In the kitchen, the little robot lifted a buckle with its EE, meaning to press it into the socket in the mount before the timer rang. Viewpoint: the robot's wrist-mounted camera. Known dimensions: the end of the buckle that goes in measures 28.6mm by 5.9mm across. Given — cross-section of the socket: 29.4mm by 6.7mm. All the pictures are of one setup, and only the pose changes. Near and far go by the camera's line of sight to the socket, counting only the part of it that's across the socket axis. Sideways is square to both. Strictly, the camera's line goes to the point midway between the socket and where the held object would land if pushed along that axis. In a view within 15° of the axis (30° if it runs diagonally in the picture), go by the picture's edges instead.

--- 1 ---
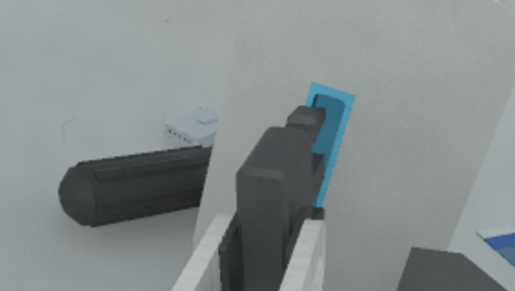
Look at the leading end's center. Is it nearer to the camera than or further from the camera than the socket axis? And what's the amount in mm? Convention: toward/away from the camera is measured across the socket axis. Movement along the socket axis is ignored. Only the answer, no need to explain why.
0 mm
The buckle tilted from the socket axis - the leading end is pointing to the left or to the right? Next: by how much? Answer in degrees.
right, 3.8°
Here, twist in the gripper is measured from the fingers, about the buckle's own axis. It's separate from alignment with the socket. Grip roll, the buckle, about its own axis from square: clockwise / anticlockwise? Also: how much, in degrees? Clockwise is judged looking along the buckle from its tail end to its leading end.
0.0°
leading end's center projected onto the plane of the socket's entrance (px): [312, 160]

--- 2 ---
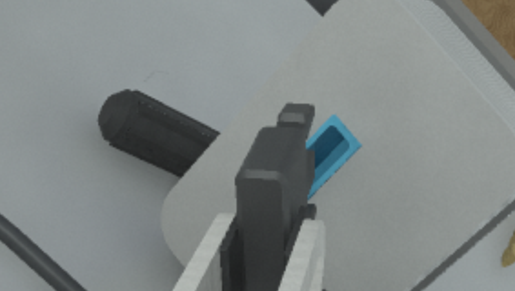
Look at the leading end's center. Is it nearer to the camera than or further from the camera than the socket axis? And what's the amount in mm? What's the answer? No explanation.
nearer, 7 mm
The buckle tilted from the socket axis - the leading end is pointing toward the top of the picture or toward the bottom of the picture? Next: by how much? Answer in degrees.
up, 22.1°
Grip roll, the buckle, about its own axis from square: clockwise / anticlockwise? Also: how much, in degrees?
anticlockwise, 0.9°
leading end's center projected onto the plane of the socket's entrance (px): [322, 155]

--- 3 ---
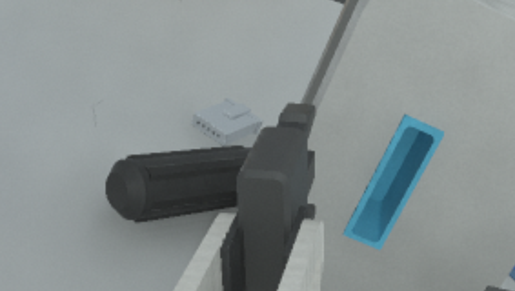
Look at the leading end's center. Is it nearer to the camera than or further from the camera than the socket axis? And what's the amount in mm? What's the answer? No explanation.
nearer, 4 mm
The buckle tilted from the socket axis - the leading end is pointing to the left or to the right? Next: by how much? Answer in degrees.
right, 2.5°
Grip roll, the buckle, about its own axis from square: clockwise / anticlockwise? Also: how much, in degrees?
0.0°
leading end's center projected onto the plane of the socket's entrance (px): [302, 155]

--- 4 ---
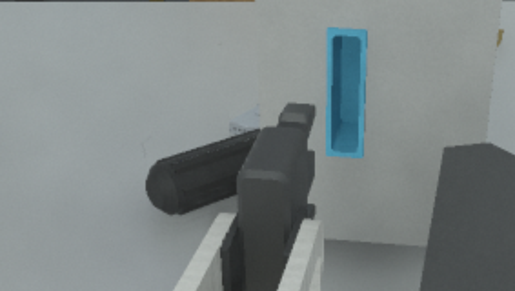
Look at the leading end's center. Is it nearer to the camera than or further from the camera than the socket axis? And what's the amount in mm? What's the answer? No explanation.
further, 5 mm
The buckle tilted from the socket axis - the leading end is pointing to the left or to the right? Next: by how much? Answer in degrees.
0.0°
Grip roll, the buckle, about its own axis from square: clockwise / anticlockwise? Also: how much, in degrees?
0.0°
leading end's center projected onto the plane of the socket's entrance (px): [321, 107]

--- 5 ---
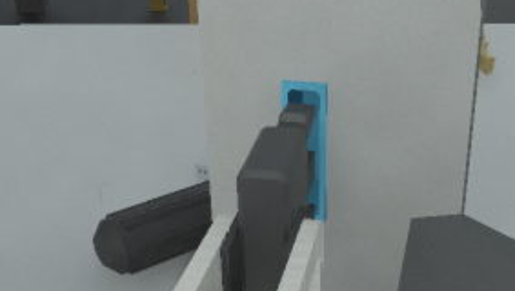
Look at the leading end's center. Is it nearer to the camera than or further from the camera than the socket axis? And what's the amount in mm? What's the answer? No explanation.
0 mm
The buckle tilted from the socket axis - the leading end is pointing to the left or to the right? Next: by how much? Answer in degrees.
left, 0.4°
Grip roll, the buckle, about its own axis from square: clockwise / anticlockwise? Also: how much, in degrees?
0.0°
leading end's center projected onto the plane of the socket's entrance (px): [303, 156]

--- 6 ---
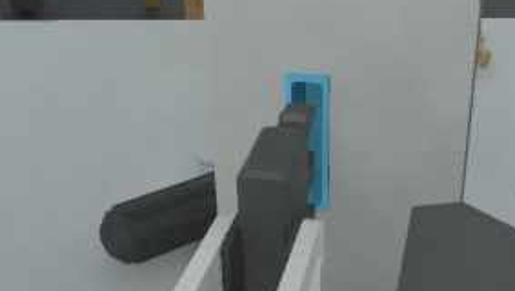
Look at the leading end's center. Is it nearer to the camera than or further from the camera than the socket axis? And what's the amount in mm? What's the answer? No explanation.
0 mm
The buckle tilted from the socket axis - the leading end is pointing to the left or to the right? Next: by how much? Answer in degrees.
0.0°
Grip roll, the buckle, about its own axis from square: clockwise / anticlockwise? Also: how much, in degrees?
0.0°
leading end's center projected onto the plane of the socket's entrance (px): [307, 146]

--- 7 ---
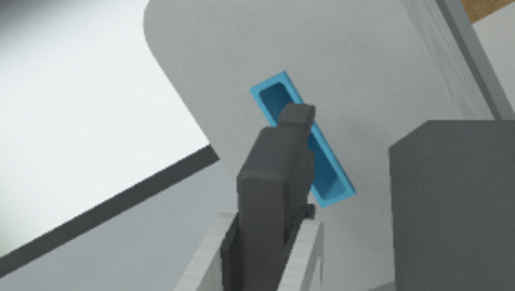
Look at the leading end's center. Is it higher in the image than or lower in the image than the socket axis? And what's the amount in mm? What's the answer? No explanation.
higher, 2 mm
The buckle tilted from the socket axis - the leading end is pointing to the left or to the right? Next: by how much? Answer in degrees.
left, 6.1°
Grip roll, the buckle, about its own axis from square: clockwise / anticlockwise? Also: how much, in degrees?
0.0°
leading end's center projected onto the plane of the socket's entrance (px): [316, 138]

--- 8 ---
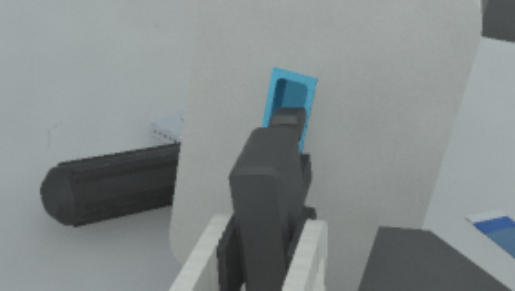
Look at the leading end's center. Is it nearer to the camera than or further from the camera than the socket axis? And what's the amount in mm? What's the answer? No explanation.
further, 1 mm
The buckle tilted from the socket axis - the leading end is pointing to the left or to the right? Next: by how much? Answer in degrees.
left, 0.4°
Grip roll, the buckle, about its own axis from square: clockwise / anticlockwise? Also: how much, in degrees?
anticlockwise, 5.4°
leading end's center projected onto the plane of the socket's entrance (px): [300, 158]
